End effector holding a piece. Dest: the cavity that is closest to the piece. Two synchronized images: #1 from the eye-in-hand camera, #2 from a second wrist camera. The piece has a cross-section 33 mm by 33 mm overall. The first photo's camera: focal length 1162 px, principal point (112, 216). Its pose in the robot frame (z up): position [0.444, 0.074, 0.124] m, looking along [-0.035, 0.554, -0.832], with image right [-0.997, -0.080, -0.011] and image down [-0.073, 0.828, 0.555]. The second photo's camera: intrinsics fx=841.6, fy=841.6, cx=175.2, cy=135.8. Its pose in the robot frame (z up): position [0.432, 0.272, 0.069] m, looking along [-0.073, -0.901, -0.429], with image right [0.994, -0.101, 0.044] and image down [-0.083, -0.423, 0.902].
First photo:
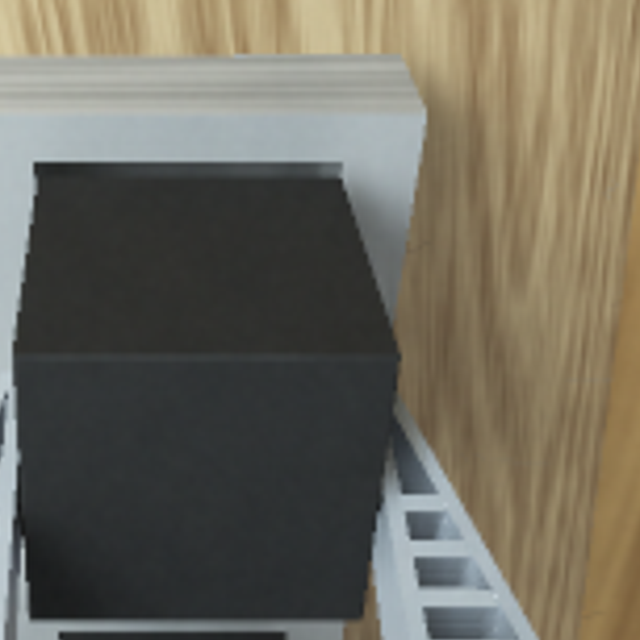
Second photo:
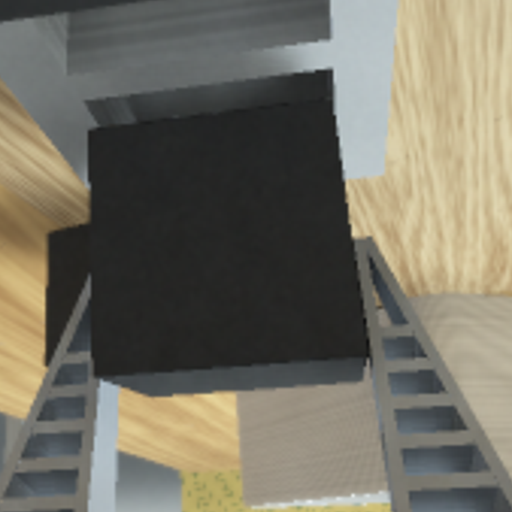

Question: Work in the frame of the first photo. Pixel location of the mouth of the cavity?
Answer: (184, 284)
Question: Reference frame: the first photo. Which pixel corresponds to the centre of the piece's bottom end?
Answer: (185, 299)
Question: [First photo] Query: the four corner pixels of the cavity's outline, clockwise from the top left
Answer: (33, 161), (343, 161), (315, 391), (46, 391)
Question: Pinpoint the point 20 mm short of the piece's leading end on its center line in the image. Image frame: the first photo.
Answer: (193, 410)
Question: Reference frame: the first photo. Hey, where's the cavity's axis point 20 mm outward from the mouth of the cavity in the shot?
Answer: (191, 400)
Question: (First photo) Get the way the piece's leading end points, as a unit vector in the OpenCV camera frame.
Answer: [0.01, -0.50, 0.86]
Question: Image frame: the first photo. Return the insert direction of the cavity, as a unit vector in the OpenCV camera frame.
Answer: [0.01, -0.56, 0.83]
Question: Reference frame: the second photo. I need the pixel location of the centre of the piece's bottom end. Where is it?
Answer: (224, 155)
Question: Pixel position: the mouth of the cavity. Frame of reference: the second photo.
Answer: (222, 137)
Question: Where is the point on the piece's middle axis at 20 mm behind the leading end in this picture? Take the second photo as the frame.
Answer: (234, 286)
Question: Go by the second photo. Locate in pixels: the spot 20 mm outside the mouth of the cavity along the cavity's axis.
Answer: (232, 264)
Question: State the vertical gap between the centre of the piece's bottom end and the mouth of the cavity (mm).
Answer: 3.0
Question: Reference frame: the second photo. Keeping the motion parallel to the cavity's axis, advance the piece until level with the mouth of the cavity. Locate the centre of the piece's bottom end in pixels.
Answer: (222, 137)
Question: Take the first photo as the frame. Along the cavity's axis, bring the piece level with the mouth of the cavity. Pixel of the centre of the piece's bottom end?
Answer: (184, 284)
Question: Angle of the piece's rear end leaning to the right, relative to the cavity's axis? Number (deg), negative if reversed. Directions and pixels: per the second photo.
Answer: 0
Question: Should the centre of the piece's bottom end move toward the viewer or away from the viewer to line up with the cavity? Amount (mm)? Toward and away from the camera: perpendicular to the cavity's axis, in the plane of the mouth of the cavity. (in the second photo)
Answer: 0.0 mm
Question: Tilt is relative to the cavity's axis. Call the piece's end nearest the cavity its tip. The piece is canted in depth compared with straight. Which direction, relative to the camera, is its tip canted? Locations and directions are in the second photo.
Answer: Toward the camera
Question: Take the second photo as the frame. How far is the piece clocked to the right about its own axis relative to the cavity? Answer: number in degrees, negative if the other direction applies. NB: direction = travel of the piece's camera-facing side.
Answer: 0
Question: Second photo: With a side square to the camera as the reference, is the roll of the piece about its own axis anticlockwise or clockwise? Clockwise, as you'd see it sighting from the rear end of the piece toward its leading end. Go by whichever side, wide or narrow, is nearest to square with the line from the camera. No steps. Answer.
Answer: anticlockwise
